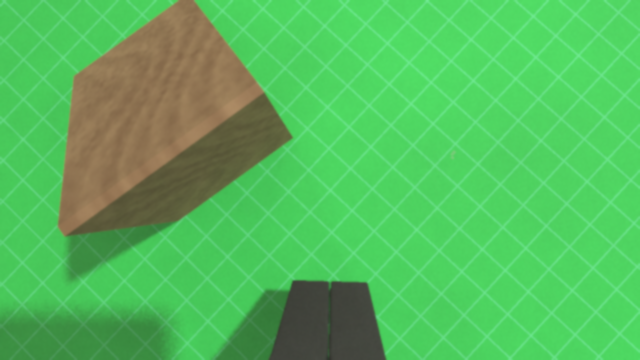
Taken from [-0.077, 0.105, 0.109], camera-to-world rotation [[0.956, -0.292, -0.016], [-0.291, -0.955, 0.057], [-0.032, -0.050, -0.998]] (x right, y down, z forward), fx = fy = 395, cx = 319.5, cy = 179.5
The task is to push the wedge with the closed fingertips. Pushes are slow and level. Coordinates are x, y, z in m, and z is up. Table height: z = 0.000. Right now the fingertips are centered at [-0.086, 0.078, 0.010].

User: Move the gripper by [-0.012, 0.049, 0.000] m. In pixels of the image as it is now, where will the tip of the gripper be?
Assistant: [227, 137]

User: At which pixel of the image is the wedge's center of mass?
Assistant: [177, 116]

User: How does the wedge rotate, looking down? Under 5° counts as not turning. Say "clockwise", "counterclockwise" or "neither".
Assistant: counterclockwise
